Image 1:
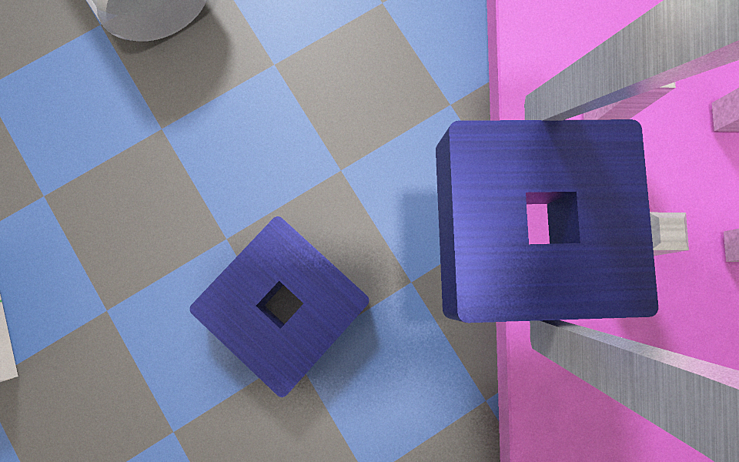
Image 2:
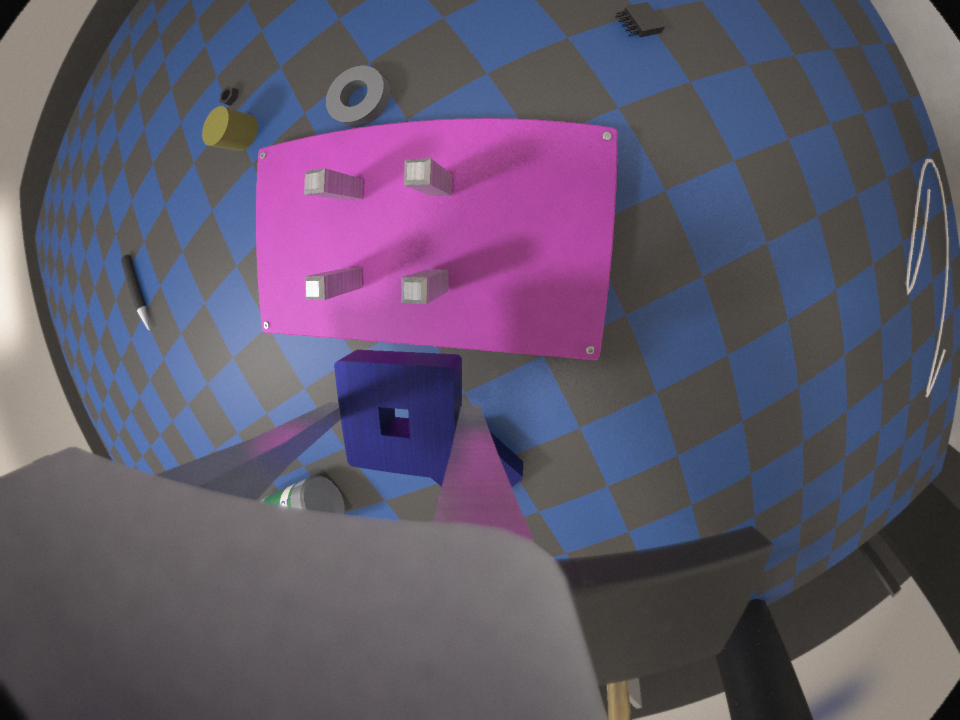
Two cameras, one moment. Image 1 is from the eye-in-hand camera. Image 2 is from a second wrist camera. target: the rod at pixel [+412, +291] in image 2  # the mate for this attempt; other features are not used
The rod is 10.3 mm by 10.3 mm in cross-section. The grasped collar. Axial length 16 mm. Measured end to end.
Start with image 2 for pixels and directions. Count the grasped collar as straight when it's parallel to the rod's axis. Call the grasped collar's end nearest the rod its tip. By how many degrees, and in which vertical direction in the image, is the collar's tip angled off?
3° down
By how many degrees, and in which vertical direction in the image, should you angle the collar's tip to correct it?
3° up
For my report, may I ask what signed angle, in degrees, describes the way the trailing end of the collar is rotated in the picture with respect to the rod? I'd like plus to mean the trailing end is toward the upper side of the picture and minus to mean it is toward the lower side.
+3°
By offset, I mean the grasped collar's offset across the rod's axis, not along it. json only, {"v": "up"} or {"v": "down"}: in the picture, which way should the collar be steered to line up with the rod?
{"v": "up"}
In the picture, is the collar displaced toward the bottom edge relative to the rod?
Yes
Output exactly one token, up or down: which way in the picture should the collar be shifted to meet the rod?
up
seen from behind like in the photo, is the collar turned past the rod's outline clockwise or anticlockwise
anticlockwise
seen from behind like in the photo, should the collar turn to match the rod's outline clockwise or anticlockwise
clockwise
